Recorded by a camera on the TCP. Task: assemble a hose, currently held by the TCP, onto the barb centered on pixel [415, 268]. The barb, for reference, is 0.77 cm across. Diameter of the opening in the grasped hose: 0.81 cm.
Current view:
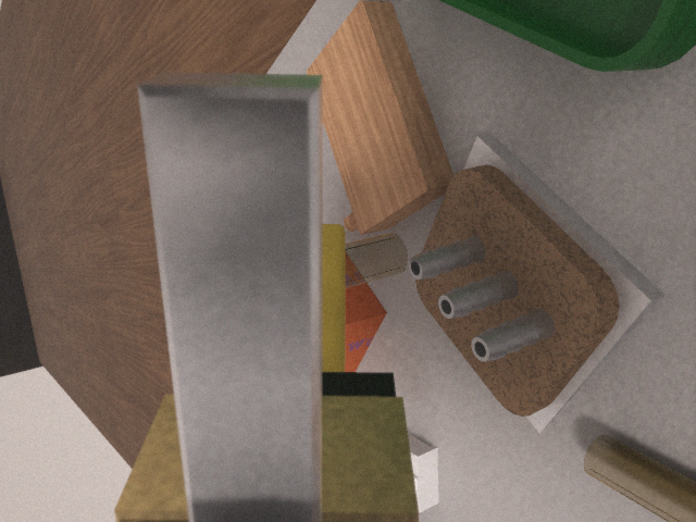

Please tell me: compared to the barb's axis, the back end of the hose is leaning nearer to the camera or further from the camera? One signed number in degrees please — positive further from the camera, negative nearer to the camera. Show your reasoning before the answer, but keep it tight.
If it were straight, the hose would be seen about 57° from end-on
It's seen about 55° from end-on
Its back end leans 57 - 55 = 2° nearer to the camera, so its leading end points further from the camera
Final answer: -2
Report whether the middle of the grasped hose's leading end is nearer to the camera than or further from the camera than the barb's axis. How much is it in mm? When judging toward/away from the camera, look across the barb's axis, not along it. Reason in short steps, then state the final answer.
Leading end at [395, 253], barb at [415, 268]
Gap along the axis ≈ 3.1 mm
Pushed straight on, it lands at [405, 250]
Its miss has a component of 4.2 px further from the camera
Scale that way ≈ 2.14 px/mm
Offset = 4.2 / 2.14 = 2.0 mm
Final answer: further, 2.0 mm
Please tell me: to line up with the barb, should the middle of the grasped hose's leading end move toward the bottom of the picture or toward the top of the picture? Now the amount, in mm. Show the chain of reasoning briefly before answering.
Leading end at [395, 253], barb at [415, 268]
Gap along the axis ≈ 3.1 mm
Pushed straight on, it lands at [405, 250]
Its miss has a component of 20.3 px toward the top of the picture
Scale that way ≈ 3.85 px/mm
Offset = 20.3 / 3.85 = 5.3 mm
Final answer: down, 5.3 mm
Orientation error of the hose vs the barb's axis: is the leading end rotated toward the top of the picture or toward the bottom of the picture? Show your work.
Leading end at [395, 253]
10 mm back along its center line: [363, 261]
If it were straight, that would be at [363, 262]
The difference has a component of 1.1 px toward the top of the picture
At about 3.98 px/mm, that's 1.1 / 3.98 = 0.3 mm
Its back end leans asin(0.3 / 10) = 2° that way, so its leading end points toward the bottom of the picture
Final answer: down
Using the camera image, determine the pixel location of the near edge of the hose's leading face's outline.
[407, 249]
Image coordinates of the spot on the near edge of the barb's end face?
[421, 266]
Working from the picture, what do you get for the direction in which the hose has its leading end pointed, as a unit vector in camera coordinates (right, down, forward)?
[0.84, -0.21, 0.50]
